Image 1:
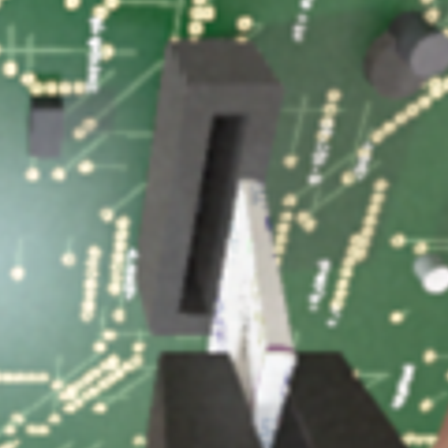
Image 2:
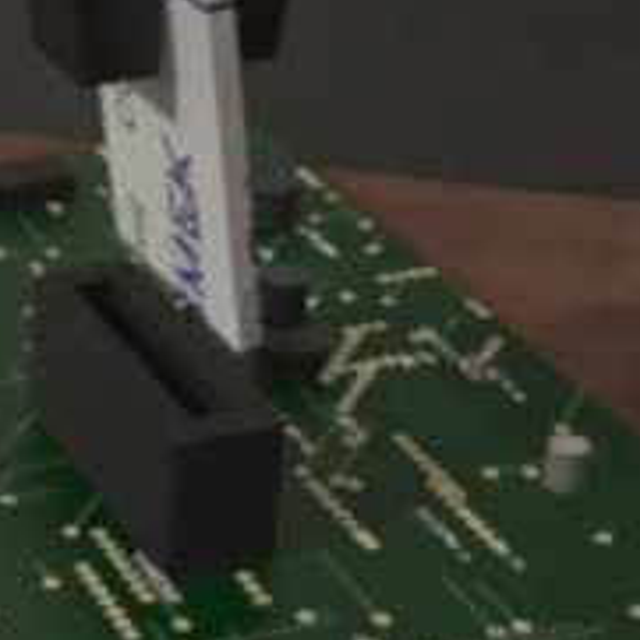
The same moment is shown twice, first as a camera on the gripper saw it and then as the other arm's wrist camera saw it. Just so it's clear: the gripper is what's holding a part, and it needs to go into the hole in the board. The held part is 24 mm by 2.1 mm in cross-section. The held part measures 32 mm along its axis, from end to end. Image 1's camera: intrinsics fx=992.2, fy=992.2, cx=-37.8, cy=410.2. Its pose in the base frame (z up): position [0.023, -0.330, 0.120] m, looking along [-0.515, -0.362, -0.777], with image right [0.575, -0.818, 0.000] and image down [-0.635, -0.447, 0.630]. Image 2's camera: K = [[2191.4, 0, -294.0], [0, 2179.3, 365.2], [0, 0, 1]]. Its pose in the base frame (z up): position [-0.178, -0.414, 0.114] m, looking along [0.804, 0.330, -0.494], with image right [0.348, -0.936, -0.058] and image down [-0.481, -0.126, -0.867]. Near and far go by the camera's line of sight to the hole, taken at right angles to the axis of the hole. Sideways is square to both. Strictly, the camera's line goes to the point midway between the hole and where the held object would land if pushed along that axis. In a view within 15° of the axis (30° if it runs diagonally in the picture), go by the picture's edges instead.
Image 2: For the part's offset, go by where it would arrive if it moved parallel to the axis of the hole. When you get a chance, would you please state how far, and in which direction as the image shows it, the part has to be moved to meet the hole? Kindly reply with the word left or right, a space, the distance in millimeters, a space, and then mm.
left 2.9 mm
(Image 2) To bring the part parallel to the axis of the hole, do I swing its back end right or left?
Right
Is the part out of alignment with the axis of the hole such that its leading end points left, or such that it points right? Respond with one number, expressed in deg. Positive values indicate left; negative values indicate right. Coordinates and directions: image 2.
-8
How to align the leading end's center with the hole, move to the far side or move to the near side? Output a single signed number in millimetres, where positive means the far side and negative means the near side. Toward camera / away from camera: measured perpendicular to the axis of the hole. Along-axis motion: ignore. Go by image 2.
2.4
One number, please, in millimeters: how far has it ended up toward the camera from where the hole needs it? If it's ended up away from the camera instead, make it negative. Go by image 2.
+2.4 mm
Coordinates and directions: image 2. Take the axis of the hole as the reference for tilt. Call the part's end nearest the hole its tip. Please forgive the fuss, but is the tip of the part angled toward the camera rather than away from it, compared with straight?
No
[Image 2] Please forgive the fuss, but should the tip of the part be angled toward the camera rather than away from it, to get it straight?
Yes
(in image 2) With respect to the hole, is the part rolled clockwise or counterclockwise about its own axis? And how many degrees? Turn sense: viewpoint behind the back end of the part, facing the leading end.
1 degree counterclockwise
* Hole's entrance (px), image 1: (211, 221)
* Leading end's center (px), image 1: (232, 279)
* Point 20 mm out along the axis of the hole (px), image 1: (249, 316)
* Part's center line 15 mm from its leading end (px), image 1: (241, 355)
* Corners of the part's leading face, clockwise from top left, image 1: (241, 180), (261, 181), (224, 365), (206, 364)
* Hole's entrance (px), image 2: (150, 344)
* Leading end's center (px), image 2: (186, 287)
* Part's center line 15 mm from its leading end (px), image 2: (170, 134)
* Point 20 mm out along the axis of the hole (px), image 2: (159, 139)
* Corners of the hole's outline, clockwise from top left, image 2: (72, 285), (113, 278), (236, 410), (191, 419)
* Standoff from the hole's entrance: 7.2 mm
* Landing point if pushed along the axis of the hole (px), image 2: (182, 359)
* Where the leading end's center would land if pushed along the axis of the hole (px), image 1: (219, 247)
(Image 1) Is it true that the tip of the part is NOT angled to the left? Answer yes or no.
yes
